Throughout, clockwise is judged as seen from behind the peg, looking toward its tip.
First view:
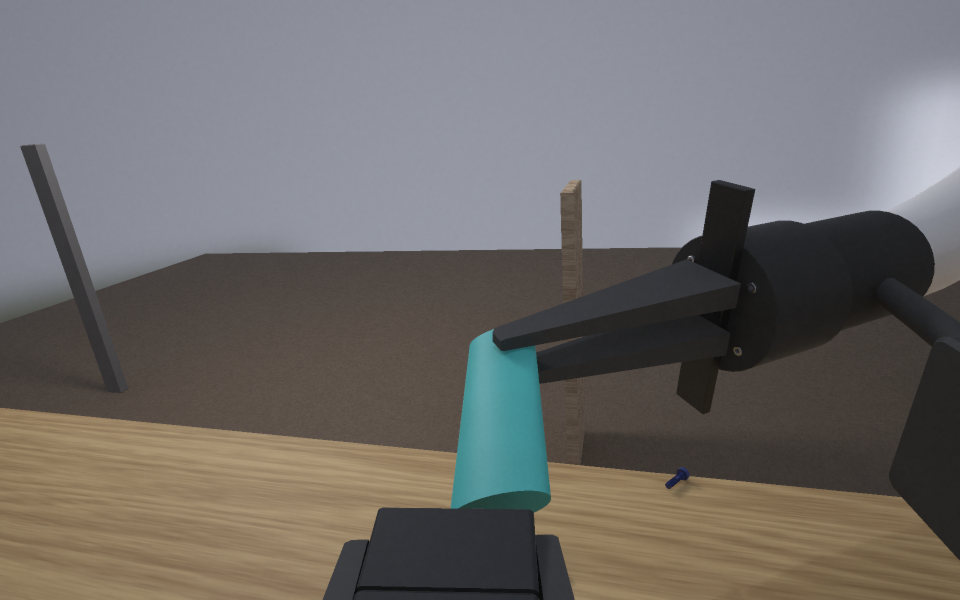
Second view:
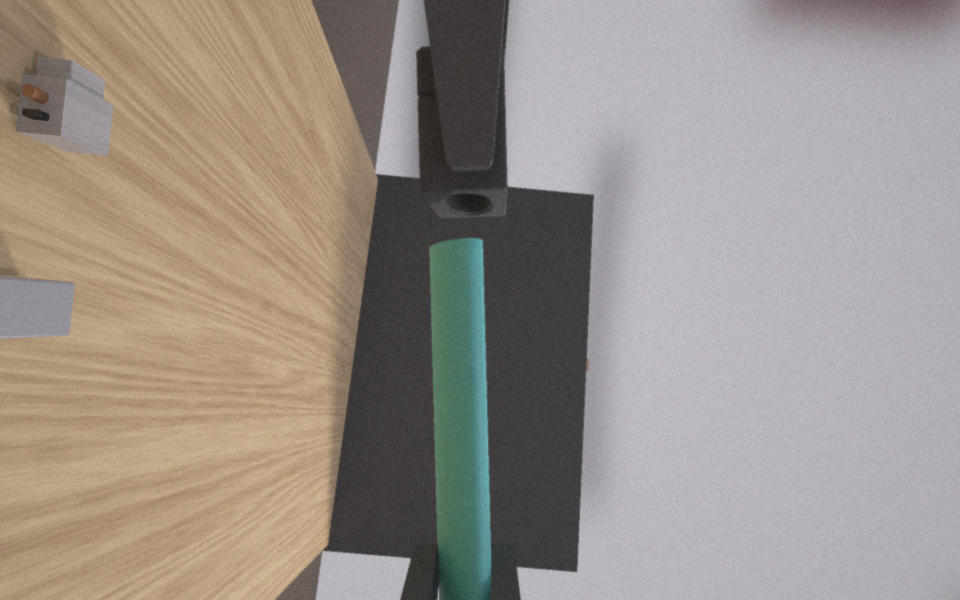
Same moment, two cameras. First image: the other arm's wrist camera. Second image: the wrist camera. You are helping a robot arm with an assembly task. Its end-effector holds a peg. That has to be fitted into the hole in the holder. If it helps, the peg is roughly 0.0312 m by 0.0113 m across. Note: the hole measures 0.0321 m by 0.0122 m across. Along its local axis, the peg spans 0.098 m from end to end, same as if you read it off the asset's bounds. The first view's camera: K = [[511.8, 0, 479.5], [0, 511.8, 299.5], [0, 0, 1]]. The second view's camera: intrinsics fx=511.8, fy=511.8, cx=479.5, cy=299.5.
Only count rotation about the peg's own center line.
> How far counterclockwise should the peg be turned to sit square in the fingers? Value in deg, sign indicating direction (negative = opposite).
19
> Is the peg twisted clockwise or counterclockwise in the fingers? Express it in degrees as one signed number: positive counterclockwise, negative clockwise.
-19
